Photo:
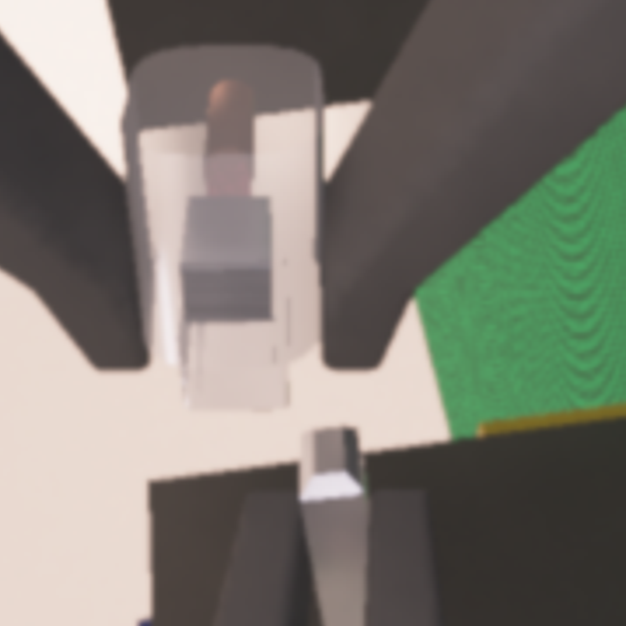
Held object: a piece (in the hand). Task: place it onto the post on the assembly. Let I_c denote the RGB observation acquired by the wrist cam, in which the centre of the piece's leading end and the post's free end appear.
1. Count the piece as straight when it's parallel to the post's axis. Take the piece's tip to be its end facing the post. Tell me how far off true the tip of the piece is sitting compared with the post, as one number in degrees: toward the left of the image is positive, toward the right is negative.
8°

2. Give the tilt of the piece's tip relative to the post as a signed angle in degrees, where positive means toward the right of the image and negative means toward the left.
-8°

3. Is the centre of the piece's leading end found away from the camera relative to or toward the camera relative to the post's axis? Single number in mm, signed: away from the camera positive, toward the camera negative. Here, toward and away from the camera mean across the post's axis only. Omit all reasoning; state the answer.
5.9

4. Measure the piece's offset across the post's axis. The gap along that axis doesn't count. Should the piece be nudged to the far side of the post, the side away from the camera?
No

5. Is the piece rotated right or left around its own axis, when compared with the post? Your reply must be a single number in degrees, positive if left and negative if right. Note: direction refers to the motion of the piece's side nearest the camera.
-1

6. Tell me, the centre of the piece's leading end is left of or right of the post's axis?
Left

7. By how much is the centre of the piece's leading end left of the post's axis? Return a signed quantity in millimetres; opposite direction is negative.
9.5

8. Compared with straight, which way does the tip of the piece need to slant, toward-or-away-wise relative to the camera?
Toward the camera

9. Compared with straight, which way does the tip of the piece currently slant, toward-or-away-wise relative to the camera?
Away from the camera

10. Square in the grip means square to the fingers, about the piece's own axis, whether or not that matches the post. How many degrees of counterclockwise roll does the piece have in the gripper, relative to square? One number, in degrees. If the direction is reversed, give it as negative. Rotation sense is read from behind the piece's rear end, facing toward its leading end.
1

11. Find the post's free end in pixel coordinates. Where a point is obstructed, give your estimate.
[328, 450]

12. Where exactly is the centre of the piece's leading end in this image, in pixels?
[238, 365]

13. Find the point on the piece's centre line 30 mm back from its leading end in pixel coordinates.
[227, 145]

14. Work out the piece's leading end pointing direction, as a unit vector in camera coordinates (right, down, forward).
[0.00, 0.77, 0.64]

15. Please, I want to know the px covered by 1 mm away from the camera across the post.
4.6

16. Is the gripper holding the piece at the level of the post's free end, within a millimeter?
No

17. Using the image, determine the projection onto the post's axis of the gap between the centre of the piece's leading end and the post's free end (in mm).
11.7 mm

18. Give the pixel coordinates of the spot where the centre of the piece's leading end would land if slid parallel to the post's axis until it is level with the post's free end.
[253, 437]

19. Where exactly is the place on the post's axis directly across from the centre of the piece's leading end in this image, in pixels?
[316, 375]
